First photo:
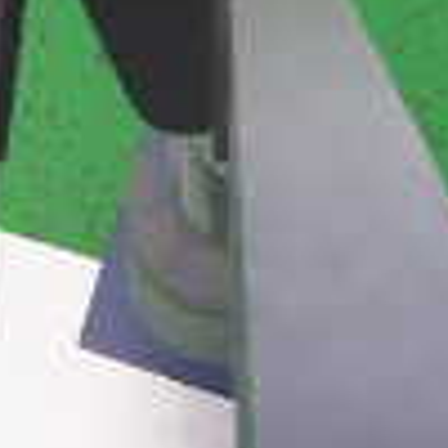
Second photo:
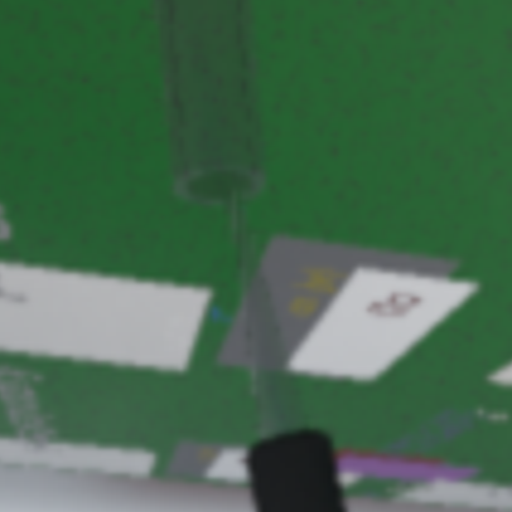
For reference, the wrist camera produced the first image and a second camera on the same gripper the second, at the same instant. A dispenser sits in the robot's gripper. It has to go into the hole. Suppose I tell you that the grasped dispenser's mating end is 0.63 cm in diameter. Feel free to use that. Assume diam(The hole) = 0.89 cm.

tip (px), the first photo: (220, 166)
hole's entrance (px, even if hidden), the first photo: (239, 110)
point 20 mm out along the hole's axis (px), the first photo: (247, 42)
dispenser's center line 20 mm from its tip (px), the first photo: (199, 110)
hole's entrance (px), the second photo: (219, 185)
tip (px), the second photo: (233, 193)
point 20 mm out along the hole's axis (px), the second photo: (234, 347)
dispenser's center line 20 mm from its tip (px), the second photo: (268, 357)
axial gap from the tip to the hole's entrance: 4 mm
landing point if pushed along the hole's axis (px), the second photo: (230, 159)
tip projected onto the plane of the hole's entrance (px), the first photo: (219, 177)

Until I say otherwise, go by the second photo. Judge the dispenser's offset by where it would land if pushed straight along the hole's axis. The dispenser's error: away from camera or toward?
Toward the camera.

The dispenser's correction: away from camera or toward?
Away from the camera.

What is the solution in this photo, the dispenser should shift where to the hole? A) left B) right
A

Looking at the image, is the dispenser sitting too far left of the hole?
No

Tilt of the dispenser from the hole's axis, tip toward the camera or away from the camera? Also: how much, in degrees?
3° away

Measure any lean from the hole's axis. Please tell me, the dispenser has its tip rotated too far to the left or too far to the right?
Too far to the left.

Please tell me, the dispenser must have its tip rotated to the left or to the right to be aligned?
To the right.
